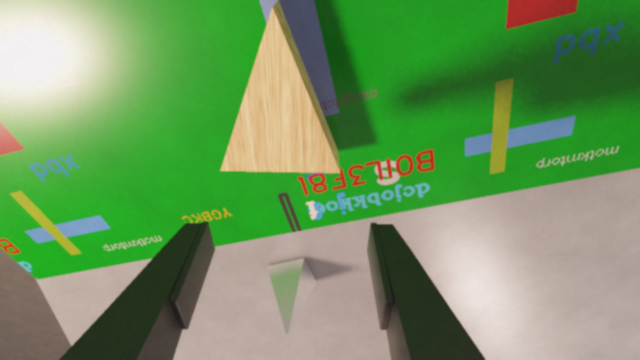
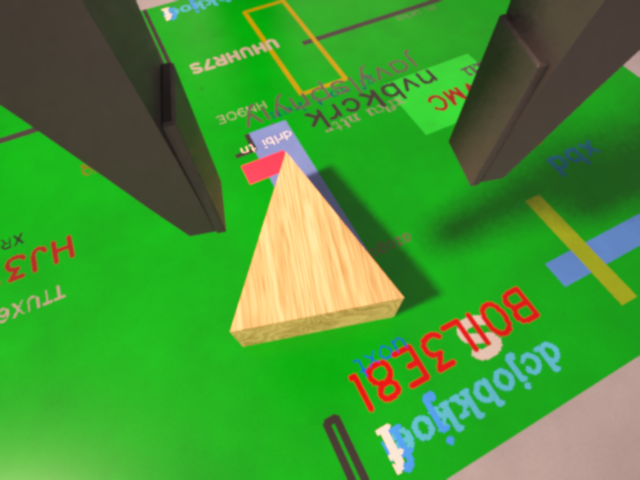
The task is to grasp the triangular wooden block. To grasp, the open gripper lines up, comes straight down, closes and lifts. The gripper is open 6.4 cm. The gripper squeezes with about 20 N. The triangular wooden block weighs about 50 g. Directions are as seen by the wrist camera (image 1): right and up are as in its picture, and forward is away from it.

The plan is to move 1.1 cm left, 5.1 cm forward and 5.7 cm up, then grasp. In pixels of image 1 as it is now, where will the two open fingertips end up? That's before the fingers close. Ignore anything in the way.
(222, 119) and (335, 120)

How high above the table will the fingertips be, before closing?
1.8 cm

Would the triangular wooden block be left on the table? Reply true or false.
false
